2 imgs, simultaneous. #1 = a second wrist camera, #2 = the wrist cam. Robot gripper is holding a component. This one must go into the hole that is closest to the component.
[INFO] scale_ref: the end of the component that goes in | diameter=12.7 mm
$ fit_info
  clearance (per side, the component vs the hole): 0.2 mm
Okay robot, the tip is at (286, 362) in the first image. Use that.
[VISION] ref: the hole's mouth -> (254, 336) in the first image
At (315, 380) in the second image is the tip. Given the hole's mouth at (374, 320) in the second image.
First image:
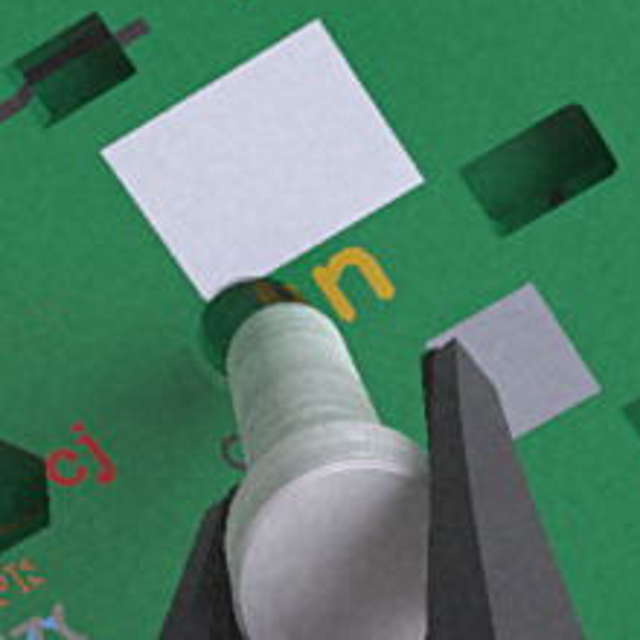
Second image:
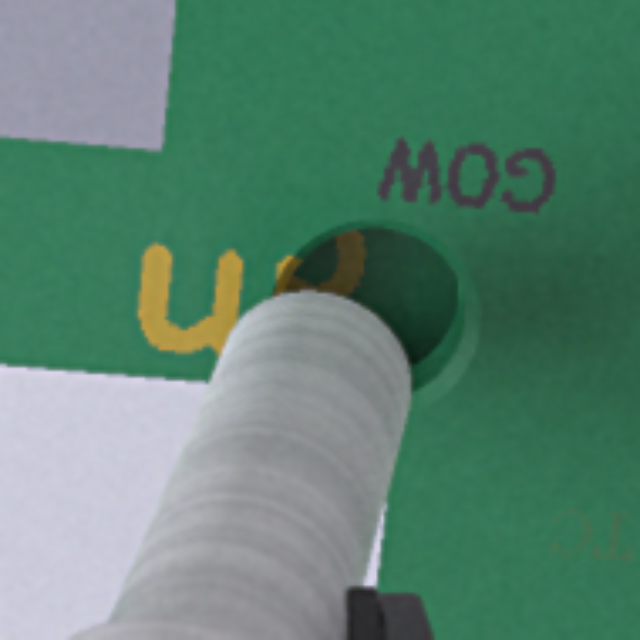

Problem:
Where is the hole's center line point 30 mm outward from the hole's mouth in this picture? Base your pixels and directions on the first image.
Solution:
(238, 483)

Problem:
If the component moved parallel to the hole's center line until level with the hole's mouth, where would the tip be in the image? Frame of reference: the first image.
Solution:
(289, 315)

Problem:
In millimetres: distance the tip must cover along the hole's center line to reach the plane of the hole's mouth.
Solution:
10.9 mm

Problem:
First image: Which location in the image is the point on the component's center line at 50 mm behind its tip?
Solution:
(354, 571)

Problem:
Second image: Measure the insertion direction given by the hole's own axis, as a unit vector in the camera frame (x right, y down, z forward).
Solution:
[0.00, -0.20, 0.98]

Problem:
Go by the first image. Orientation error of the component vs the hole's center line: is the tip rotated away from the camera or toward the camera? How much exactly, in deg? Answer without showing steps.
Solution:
Away, 11°

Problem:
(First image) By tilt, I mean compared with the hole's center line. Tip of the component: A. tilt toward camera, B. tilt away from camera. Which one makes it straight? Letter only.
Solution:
A

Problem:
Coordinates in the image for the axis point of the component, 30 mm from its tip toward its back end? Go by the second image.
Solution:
(230, 632)

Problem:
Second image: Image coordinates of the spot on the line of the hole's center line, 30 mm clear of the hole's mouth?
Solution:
(415, 522)

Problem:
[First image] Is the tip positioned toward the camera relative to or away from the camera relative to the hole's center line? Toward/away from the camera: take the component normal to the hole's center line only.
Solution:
Toward

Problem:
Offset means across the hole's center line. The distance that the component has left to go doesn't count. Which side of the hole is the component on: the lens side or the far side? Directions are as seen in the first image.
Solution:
the lens side

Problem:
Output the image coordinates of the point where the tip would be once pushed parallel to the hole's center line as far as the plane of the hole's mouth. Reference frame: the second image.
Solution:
(306, 316)

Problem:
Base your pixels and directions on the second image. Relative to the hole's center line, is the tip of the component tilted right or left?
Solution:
Right
